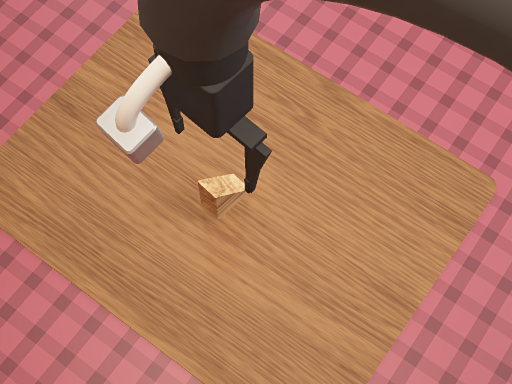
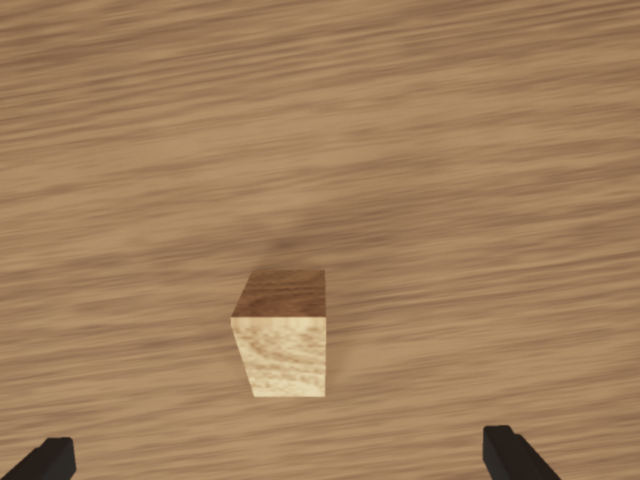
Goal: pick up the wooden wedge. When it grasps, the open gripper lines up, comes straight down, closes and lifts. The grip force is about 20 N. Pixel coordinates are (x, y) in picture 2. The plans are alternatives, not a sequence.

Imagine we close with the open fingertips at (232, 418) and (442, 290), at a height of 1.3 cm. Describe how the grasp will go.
It slips out as the fingers close.

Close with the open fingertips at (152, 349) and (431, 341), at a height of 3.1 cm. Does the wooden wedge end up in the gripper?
Yes

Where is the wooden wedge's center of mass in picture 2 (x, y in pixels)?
(286, 331)

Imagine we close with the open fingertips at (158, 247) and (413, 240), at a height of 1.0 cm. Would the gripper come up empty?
Yes

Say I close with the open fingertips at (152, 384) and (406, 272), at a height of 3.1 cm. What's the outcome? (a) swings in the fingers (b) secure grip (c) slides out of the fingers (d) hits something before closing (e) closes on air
b
